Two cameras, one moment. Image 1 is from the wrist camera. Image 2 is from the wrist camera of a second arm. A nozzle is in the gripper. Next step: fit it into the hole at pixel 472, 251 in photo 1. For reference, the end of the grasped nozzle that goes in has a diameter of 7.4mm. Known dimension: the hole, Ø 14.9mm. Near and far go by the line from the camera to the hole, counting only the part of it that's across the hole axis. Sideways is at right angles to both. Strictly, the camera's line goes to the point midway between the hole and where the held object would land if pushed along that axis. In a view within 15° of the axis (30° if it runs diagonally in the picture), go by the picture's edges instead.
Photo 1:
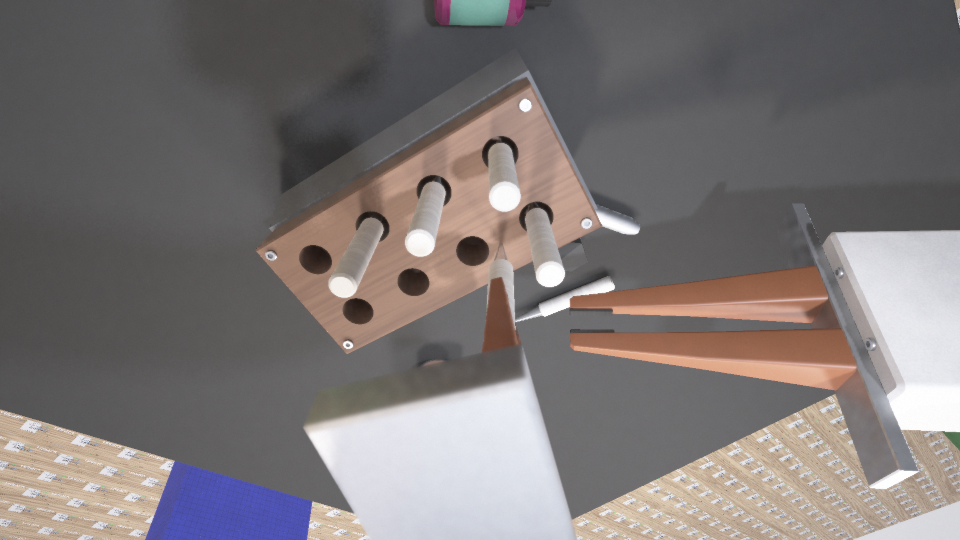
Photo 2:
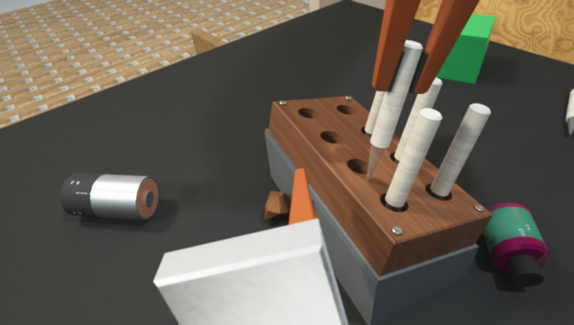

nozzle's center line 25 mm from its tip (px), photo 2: [380, 141]
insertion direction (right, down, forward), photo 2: [-0.15, 0.81, 0.57]
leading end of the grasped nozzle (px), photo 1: [501, 244]
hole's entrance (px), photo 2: [359, 166]
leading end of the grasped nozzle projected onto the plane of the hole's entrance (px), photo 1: [501, 244]
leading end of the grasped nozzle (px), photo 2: [367, 180]
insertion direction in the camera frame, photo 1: [0.01, -0.47, 0.88]
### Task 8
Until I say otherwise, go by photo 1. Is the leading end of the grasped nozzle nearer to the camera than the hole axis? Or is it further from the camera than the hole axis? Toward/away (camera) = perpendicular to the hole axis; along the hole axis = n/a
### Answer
nearer
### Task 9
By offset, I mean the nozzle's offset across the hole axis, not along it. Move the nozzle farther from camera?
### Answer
Yes
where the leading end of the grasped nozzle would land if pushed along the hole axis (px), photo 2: [367, 180]
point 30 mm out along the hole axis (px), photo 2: [374, 120]
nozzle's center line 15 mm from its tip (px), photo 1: [500, 259]
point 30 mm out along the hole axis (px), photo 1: [471, 284]
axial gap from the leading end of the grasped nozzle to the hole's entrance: 0.2 mm
